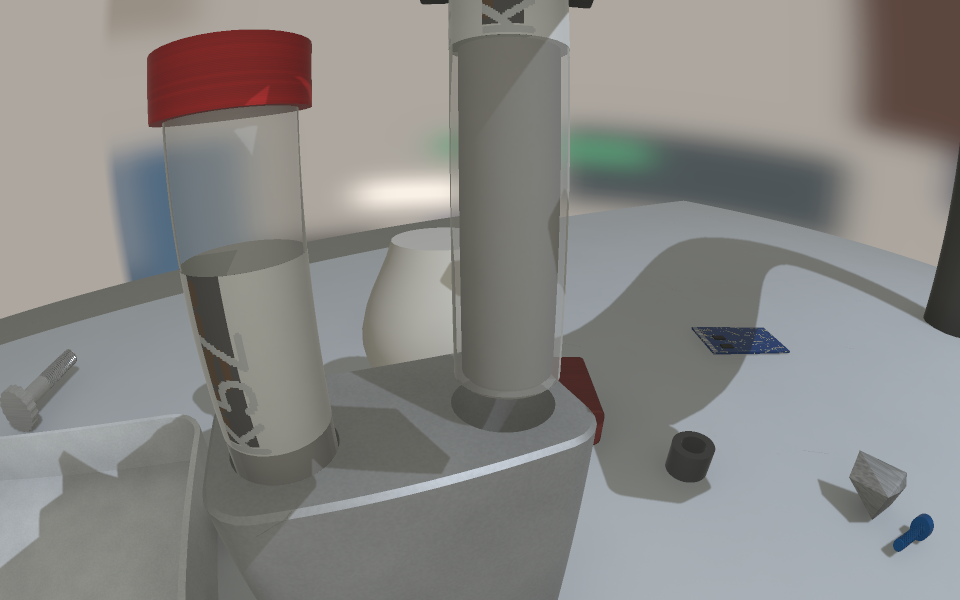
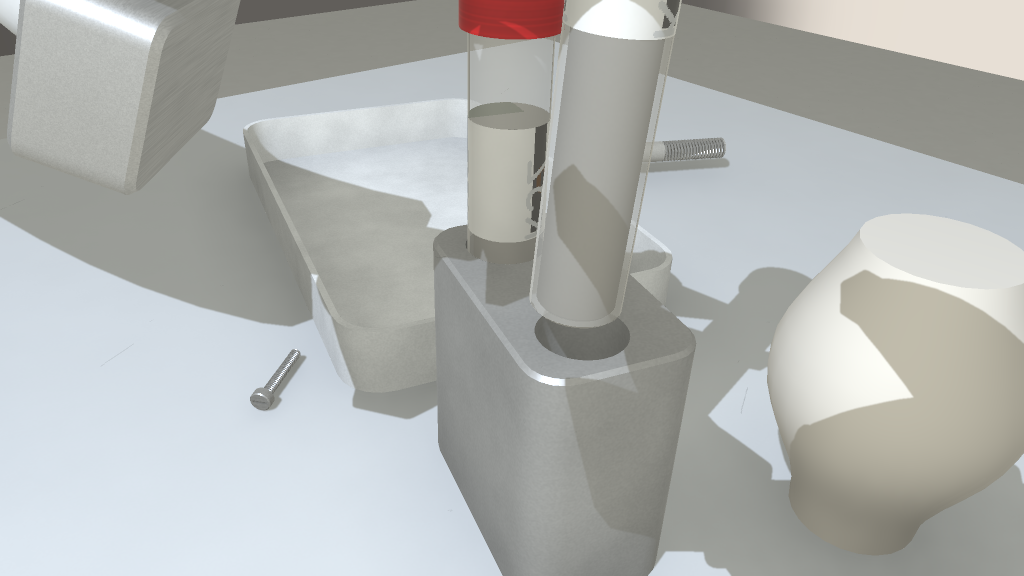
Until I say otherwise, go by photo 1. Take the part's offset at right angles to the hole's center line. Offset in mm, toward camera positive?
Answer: 2.3 mm
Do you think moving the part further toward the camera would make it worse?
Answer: Yes
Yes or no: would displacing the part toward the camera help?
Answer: No
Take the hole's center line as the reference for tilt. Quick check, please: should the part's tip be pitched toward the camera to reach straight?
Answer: No
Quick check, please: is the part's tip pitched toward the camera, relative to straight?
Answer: Yes
